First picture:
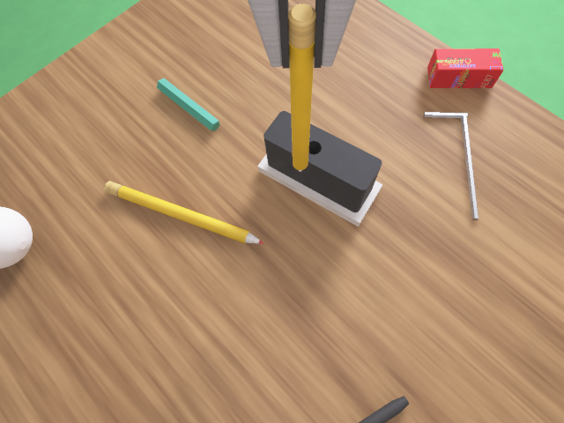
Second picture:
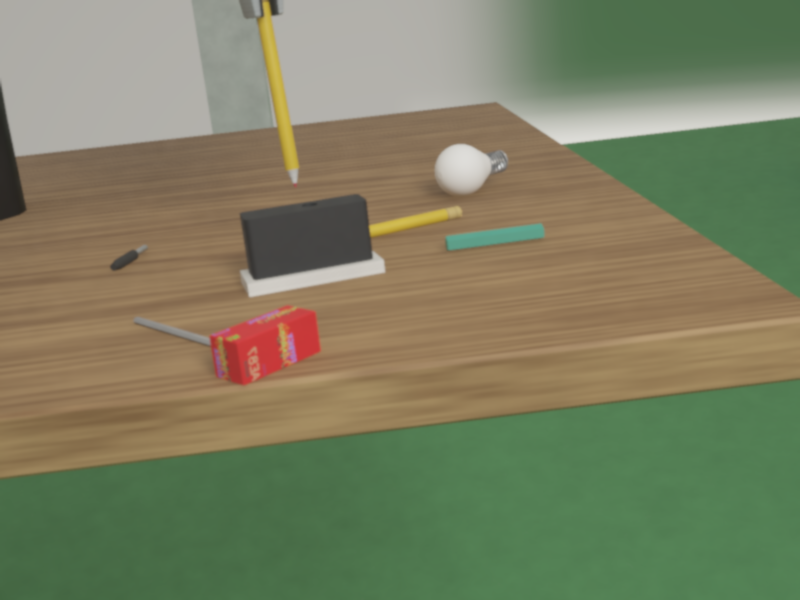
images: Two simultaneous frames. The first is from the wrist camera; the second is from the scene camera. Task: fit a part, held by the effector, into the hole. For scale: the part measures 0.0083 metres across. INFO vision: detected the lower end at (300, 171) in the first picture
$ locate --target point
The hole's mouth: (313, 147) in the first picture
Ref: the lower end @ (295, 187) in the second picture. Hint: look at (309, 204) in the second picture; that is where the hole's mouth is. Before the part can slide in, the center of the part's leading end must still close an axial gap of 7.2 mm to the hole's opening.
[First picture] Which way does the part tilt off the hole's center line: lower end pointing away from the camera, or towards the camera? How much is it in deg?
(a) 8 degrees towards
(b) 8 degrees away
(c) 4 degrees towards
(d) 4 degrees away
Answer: d
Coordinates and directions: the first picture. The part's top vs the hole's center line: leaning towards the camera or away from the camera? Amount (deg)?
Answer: 4 degrees towards
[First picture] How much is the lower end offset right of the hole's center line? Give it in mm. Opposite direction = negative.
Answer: -7.4
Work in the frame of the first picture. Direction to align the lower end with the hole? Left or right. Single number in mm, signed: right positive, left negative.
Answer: +7.4
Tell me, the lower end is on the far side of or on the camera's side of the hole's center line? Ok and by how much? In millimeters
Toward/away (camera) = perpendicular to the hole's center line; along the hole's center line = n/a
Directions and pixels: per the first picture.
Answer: 19.4 mm to the camera's side
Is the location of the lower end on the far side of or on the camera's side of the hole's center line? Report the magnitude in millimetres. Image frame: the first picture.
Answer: 19.4 mm to the camera's side
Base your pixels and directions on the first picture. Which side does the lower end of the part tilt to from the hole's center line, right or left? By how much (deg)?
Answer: 0 degrees
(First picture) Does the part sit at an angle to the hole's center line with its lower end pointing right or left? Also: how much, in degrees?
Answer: 0 degrees
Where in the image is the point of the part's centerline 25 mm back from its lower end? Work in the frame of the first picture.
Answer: (300, 151)
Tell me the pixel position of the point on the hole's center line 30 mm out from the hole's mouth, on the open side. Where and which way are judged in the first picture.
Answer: (315, 118)
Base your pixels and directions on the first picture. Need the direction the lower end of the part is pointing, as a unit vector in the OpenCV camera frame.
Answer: [0.04, 0.31, 0.95]
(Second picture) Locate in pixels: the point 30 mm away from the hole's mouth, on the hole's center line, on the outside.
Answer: (302, 152)
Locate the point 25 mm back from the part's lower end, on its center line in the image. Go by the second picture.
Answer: (287, 144)
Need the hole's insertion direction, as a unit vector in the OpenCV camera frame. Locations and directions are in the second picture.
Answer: [0.10, 0.95, 0.30]
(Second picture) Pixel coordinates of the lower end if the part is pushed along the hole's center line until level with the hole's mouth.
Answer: (297, 199)
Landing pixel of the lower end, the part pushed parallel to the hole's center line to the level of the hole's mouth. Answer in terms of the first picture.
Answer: (300, 177)
